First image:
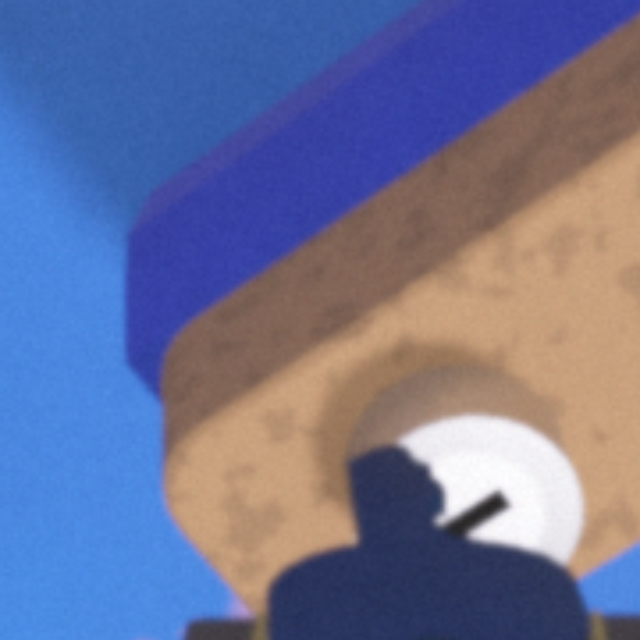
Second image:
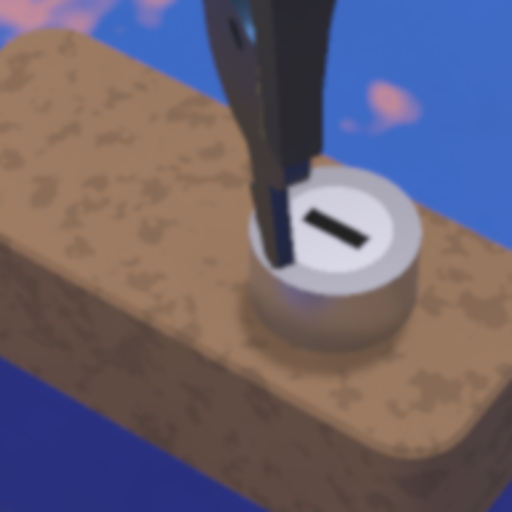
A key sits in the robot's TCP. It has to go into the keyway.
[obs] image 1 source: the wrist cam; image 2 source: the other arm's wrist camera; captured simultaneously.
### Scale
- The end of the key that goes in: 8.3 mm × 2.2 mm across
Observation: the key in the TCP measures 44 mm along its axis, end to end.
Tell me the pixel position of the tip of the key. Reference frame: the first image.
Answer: (392, 456)
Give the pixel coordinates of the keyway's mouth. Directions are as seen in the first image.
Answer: (467, 521)
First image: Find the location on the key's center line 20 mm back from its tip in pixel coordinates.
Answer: (411, 554)
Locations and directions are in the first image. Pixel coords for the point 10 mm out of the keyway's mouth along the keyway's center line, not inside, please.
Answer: (481, 576)
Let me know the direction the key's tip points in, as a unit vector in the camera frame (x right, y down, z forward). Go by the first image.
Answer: [-0.05, -0.48, 0.88]
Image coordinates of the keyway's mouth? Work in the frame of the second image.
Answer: (335, 228)
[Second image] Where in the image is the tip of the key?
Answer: (276, 257)
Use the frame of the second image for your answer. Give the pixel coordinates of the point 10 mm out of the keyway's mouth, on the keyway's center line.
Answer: (337, 173)
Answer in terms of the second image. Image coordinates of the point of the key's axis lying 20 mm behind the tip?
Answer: (263, 147)
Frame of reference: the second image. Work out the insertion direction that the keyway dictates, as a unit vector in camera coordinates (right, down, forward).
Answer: [-0.03, 0.72, 0.70]
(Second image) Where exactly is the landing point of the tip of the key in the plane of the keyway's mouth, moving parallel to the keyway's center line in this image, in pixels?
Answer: (275, 297)
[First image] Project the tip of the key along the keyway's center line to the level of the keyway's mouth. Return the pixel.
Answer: (385, 419)
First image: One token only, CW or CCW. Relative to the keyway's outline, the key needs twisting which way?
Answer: CCW
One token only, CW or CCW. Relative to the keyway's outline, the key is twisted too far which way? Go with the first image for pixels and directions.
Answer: CW
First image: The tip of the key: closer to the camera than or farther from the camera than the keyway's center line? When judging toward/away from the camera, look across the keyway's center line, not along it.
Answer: closer
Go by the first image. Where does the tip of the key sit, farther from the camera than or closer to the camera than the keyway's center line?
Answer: closer
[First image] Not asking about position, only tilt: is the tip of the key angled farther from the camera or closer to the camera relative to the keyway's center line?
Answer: farther
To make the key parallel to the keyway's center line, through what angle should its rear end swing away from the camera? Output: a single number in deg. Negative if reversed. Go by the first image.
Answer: 6
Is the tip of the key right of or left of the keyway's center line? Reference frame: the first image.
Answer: left
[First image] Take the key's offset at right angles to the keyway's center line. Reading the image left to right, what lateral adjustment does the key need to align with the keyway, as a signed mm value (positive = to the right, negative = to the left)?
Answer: +5.3 mm
